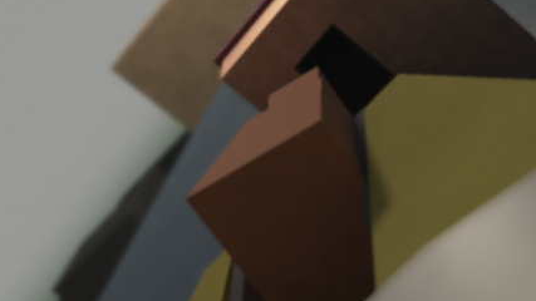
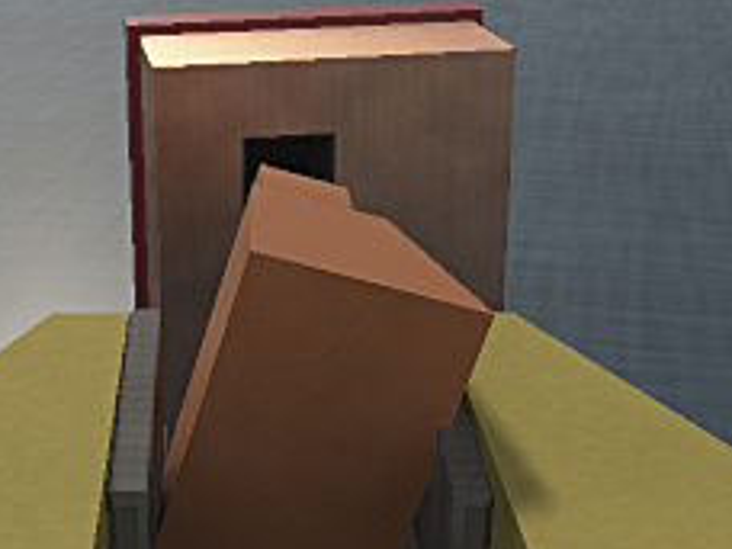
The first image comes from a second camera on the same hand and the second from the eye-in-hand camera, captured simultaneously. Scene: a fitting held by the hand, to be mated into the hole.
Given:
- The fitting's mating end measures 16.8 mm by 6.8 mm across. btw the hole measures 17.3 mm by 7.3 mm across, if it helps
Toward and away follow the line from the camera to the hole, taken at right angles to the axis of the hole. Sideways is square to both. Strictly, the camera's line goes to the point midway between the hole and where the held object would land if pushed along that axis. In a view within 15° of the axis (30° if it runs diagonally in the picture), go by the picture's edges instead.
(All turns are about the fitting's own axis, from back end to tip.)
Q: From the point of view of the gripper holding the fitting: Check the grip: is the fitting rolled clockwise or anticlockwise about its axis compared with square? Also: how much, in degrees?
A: 16.0 deg clockwise
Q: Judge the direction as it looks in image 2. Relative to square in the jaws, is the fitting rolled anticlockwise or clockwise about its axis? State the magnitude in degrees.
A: 16.0 deg clockwise
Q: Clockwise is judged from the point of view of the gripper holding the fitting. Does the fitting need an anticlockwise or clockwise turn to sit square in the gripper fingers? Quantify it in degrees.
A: 16.0 deg anticlockwise
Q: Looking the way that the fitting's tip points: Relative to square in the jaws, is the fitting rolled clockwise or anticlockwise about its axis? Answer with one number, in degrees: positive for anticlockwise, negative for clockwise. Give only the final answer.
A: -16.0
